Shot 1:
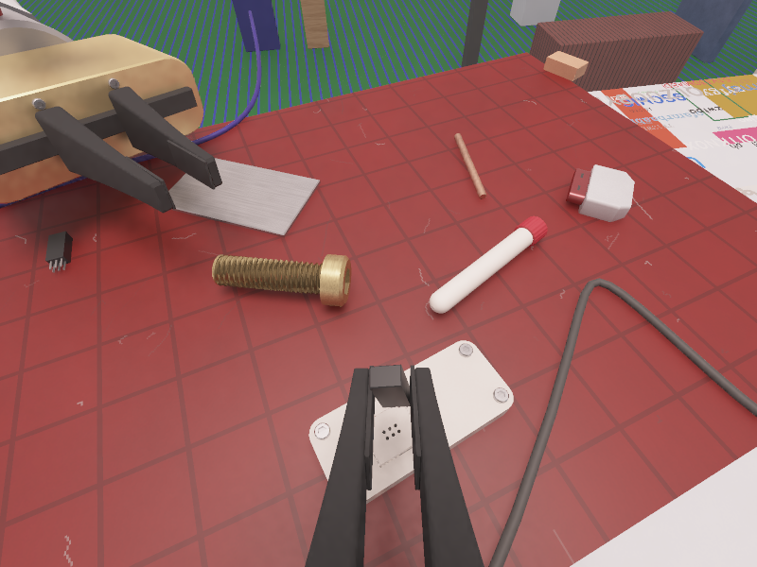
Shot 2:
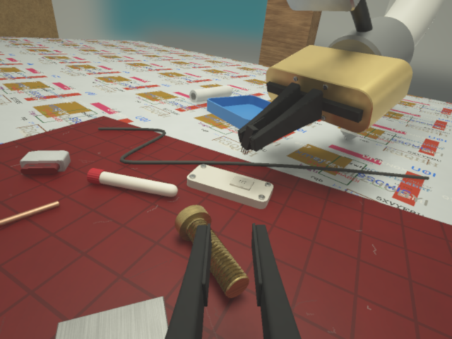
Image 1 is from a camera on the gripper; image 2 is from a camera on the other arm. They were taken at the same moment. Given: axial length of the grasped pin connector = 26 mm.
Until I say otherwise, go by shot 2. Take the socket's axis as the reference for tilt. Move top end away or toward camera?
away

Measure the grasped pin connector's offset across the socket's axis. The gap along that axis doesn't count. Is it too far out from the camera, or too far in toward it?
Too far out from the camera, 1 mm.

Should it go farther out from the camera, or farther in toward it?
Farther in toward the camera, 1 mm.

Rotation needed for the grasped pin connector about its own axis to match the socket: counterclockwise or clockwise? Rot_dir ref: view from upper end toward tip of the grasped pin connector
counterclockwise

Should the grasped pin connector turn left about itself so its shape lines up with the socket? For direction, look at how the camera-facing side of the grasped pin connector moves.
no

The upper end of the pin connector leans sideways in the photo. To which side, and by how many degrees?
Right, 10°

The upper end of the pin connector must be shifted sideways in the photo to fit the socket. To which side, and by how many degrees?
Left, 10°

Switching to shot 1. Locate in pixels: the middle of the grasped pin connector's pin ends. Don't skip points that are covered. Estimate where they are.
(399, 402)

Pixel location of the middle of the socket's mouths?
(391, 431)

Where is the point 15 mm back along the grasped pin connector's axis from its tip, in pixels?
(391, 388)

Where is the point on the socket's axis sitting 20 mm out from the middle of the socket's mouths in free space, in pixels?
(391, 414)

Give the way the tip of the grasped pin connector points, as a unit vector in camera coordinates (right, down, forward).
[0.17, 0.53, 0.83]

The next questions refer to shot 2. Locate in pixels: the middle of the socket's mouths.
(242, 181)

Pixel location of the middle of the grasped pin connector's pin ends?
(243, 153)

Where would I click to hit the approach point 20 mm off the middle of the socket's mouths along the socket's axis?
(245, 163)

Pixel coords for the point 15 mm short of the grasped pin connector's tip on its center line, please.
(248, 138)

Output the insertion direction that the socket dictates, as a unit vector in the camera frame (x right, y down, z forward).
[-0.09, 0.87, 0.48]

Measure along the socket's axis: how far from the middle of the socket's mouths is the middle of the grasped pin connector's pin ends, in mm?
29 mm

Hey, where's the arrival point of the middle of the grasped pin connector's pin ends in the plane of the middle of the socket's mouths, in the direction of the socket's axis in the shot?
(240, 180)

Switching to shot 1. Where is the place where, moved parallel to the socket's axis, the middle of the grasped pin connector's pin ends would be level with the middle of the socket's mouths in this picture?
(397, 428)

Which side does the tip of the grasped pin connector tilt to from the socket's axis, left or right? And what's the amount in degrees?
right, 9°
